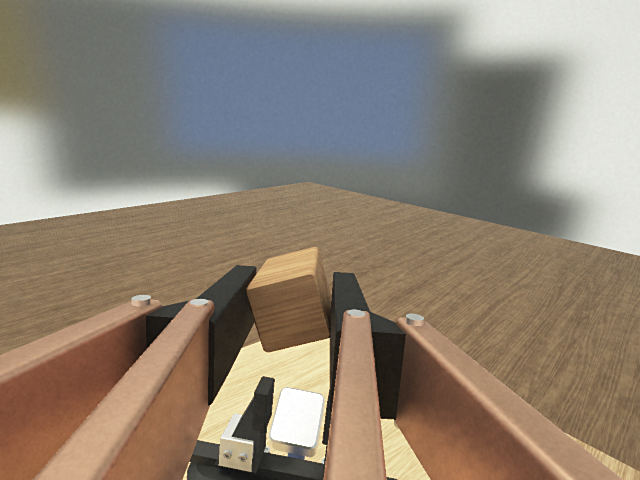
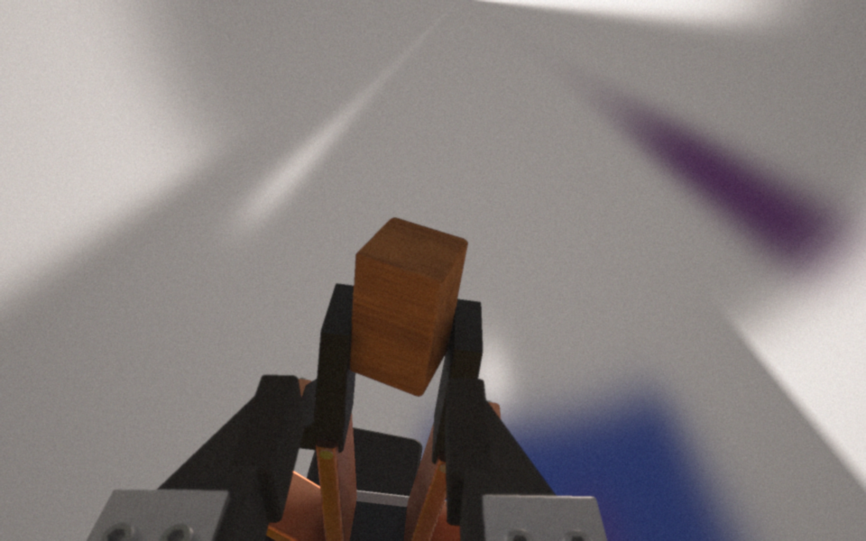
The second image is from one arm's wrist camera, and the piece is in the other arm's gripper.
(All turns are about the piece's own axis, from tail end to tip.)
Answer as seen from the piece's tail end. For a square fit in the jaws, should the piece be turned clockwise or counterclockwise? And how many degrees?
clockwise, 18.5°

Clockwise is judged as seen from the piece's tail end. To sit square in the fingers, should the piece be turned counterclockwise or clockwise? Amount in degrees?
clockwise, 18.5°

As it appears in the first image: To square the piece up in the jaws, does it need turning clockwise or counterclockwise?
clockwise

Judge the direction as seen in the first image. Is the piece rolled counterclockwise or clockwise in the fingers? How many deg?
counterclockwise, 18.5°
